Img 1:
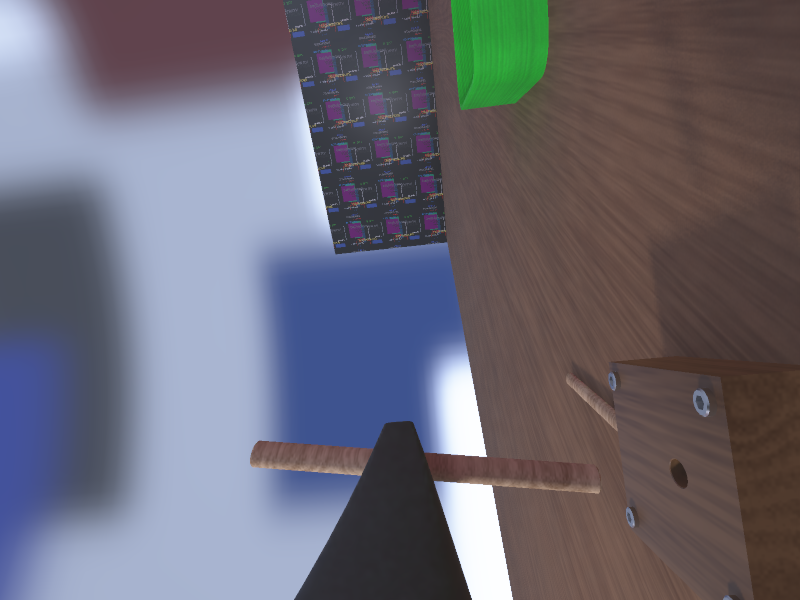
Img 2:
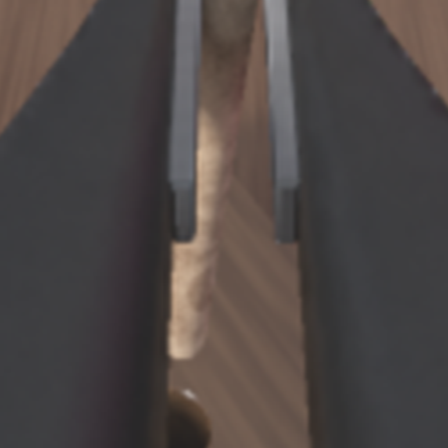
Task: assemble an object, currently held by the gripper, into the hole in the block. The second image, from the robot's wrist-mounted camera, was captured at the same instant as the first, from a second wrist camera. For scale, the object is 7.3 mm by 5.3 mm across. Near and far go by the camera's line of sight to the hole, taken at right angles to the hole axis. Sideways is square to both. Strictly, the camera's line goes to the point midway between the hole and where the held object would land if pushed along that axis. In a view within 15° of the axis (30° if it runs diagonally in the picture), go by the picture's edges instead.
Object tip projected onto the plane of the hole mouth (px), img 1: x=679, y=473
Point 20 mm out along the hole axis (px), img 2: x=175, y=319
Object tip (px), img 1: x=597, y=478
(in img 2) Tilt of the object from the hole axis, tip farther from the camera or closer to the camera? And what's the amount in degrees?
Closer, 4°
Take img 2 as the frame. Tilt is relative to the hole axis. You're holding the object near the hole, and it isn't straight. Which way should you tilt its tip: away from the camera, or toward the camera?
away
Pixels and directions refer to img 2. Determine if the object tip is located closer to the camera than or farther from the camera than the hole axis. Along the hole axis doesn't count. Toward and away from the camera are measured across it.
Closer
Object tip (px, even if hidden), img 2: x=181, y=330
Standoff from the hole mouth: 19 mm
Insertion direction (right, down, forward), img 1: [0.99, -0.10, -0.07]
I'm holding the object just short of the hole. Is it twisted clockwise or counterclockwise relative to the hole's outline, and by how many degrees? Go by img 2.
Clockwise, 34 degrees.
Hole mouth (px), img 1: x=678, y=473
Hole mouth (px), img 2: x=180, y=424
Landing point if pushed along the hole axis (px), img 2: x=187, y=429
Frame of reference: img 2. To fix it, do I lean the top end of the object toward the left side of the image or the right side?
Left side
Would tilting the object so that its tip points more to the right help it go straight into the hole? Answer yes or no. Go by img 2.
yes
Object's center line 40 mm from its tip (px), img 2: x=223, y=41
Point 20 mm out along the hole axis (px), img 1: x=592, y=479
